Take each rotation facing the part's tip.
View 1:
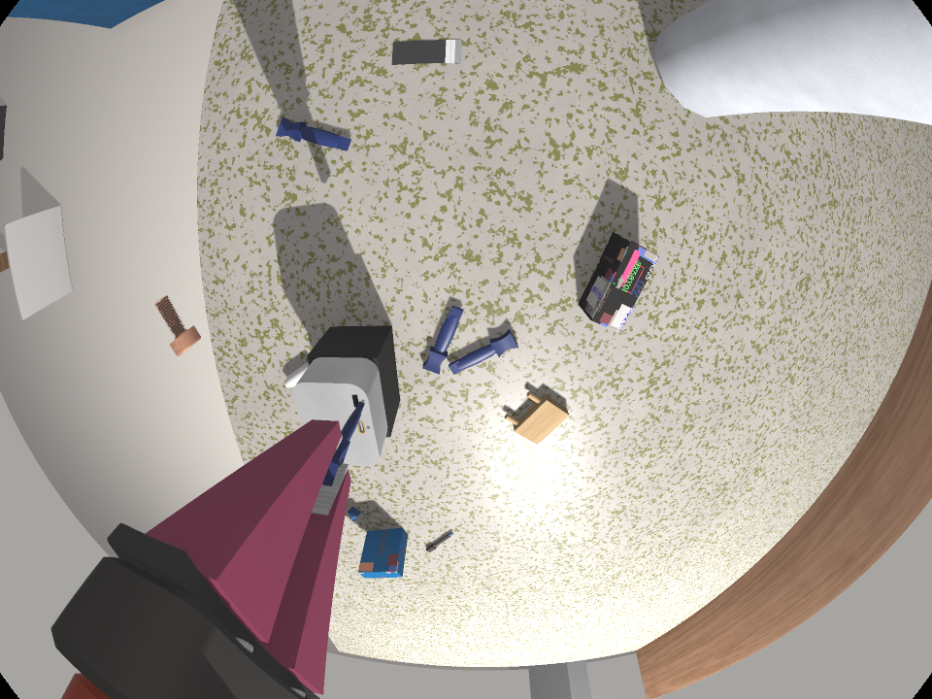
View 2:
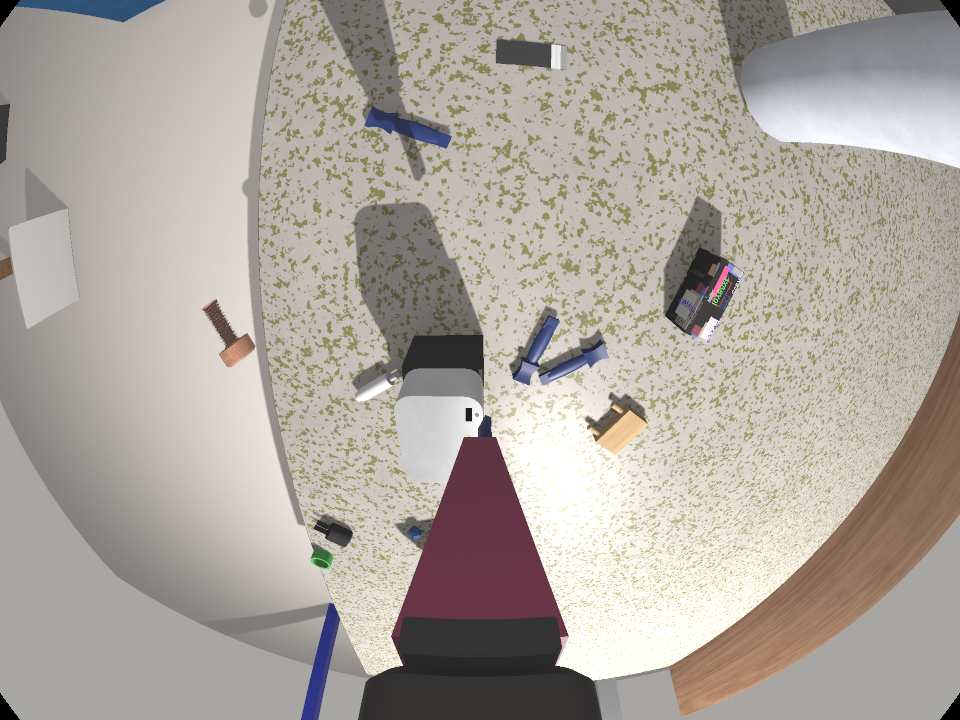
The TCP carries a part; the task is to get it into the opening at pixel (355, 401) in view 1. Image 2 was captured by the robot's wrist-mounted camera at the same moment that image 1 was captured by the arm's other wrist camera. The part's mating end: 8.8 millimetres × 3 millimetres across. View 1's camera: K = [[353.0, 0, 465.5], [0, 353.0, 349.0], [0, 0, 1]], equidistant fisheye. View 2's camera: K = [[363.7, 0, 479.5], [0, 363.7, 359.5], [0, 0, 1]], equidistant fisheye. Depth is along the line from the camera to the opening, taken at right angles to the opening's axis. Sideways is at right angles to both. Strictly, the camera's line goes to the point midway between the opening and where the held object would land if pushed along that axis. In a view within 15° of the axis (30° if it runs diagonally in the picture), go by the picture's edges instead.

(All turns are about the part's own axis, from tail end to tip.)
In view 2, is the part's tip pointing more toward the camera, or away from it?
Away

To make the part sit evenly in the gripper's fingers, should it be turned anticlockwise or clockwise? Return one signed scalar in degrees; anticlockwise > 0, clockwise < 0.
-25.2

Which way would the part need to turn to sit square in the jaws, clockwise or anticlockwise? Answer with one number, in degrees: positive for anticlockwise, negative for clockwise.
-25.2
